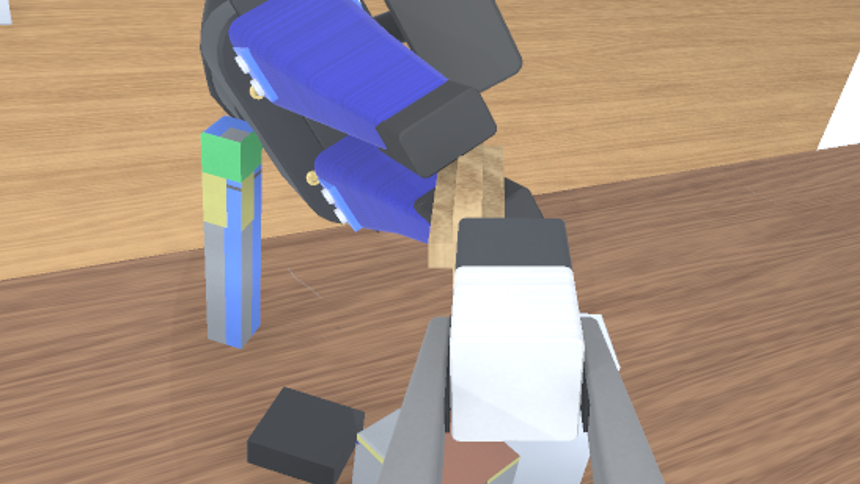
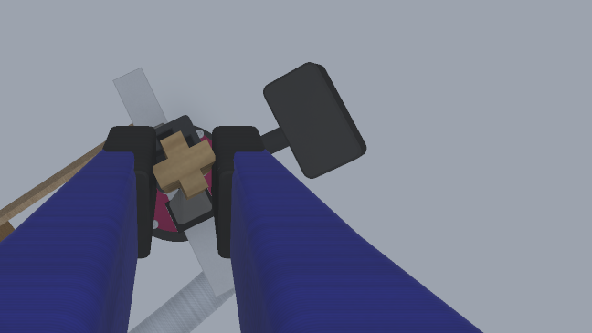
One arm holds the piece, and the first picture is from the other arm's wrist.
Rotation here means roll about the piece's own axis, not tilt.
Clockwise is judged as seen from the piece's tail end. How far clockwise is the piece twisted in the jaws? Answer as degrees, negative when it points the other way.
-27
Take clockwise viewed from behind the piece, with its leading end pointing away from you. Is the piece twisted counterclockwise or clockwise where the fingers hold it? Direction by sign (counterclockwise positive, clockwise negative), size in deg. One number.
27
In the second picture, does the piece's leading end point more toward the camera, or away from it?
Away
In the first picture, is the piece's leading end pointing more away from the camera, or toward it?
Toward
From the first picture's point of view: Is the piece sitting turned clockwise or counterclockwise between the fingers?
Clockwise
